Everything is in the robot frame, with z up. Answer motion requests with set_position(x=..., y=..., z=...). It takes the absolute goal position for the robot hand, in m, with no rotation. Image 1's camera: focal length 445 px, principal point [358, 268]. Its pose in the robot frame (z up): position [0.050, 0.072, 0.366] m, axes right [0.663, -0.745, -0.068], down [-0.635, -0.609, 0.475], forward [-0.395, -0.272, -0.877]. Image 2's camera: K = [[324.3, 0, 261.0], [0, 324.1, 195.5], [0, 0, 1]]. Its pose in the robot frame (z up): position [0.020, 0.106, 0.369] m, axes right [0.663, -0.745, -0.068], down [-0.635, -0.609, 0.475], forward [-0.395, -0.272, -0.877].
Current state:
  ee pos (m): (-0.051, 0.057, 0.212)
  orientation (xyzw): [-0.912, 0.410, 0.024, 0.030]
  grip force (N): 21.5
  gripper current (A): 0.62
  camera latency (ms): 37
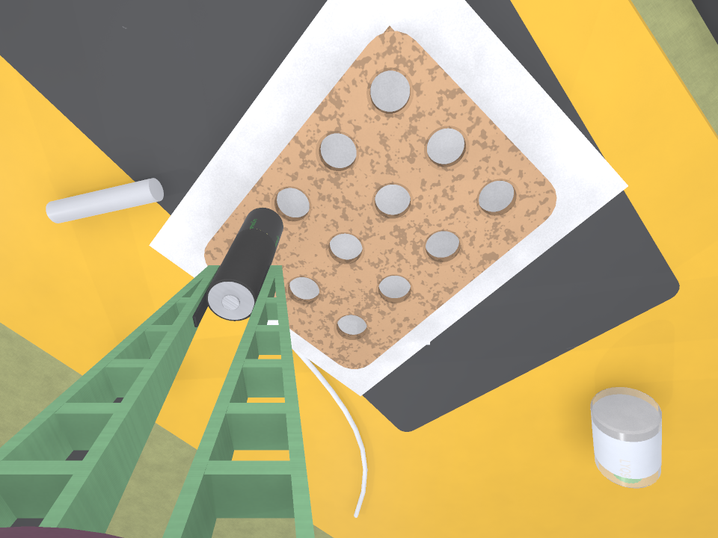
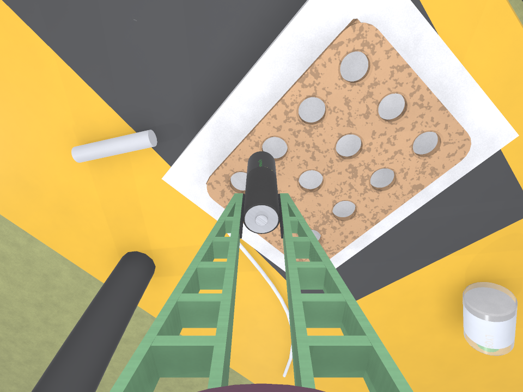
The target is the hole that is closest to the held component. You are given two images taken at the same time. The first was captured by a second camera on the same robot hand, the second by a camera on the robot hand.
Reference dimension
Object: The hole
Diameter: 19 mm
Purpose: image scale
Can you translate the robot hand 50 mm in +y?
set_position(x=-0.051, y=0.107, z=0.212)
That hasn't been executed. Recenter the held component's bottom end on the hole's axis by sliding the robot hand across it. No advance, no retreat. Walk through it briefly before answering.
Now at (-0.051, 0.057, 0.212)
Move by (0.005, -0.006, 0.000)
x: -0.051 + 0.005 = -0.046
y: 0.057 - 0.006 = 0.051
z: 0.212 + 0.000 = 0.212
=> set_position(x=-0.046, y=0.051, z=0.212)
